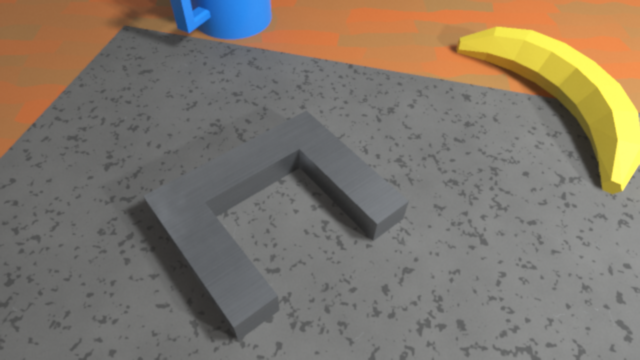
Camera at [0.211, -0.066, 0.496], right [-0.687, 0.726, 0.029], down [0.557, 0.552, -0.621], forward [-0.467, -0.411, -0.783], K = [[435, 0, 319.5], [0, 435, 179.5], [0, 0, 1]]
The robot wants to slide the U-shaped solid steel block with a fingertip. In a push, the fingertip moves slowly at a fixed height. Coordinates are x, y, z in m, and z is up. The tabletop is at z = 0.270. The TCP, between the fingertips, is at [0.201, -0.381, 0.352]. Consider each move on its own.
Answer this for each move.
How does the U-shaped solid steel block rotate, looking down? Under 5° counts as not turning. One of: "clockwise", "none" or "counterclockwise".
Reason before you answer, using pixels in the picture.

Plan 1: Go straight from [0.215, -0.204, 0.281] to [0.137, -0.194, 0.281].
Center of mass: [268, 197]
Path: [105, 296] to [238, 217]
Looking along the push, its line passes 0.001 m right of the center of mass.
That leaves almost no lever to turn it.
Answer: none

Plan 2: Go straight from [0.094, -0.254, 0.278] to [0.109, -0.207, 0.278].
Center of mass: [268, 197]
Path: [230, 132] to [258, 181]
The line of the push goes through the center of mass.
That leaves almost no lever to turn it.
Answer: none

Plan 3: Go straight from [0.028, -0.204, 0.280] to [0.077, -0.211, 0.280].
Center of mass: [268, 197]
Path: [346, 119] to [291, 150]
Looking along the push, its line passes 0.023 m right of the center of mass.
Pushing on the right turns it counterclockwise.
Answer: counterclockwise
